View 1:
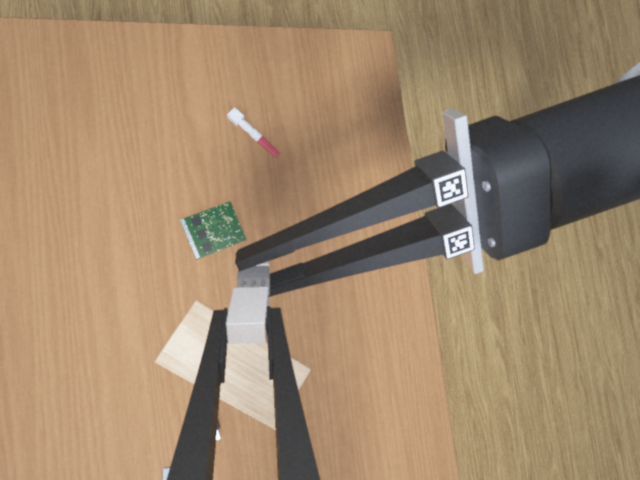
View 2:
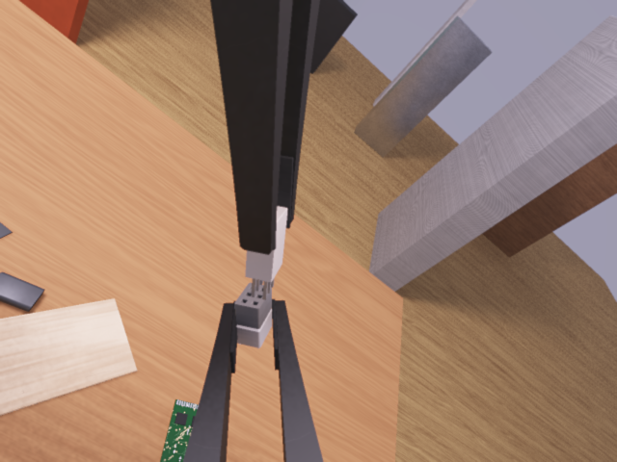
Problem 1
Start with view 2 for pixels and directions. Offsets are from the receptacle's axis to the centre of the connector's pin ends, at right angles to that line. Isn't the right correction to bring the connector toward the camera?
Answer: No

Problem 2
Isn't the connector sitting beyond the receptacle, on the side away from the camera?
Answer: No

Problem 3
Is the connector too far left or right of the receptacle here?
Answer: right

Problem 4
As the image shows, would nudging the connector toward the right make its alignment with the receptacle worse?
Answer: Yes

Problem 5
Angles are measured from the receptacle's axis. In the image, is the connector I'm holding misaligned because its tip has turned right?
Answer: No

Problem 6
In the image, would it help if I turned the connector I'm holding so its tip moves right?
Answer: Yes
